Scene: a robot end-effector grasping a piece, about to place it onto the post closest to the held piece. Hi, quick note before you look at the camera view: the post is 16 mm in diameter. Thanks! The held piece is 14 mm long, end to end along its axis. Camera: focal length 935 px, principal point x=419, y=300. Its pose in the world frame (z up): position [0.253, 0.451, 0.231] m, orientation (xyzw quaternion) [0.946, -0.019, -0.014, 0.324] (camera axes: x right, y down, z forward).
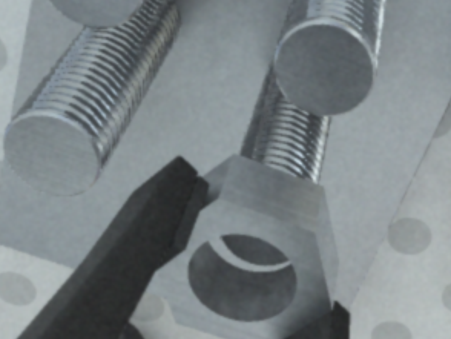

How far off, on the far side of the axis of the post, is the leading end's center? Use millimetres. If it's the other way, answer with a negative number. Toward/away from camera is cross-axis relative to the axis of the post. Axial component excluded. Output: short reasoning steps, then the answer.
Leading end at x=255, y=230, post at x=262, y=230
Gap along the axis ≈ 1.4 mm
Pushed straight on, it lands at x=257, y=226
Its miss has a component of 3.0 px towards the camera
Scale that way ≈ 4.89 px/mm
Offset = 3.0 / 4.89 = 0.6 mm
Answer: -0.6

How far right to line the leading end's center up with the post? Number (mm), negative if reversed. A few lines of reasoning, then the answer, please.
Leading end at x=255, y=230, post at x=262, y=230
Gap along the axis ≈ 1.4 mm
Pushed straight on, it lands at x=257, y=226
Its miss has a component of 6.3 px left
Scale that way ≈ 6.06 px/mm
Offset = 6.3 / 6.06 = 1.0 mm
Answer: 1.0

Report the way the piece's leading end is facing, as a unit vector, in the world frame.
[0.00, 0.00, -1.00]

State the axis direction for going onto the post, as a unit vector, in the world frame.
[0.00, 0.00, -1.00]

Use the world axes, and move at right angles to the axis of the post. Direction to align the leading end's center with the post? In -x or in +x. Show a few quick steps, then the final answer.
Move right ≈ 1.0 mm, along [0.93, -0.36, 0.00]
Move away from the camera ≈ 0.6 mm, along [-0.36, -0.93, 0.00]
x: 1.0 × 0.93 + 0.6 × -0.36 = 0.7 mm
Answer: +x

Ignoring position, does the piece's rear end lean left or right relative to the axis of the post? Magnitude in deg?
0°
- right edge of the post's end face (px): x=304, y=242
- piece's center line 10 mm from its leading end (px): x=246, y=265
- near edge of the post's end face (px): x=272, y=195
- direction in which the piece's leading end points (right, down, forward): [0.02, -0.61, 0.79]
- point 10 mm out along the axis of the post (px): x=253, y=265
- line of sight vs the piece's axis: 35°
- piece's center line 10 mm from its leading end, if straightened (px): x=246, y=265
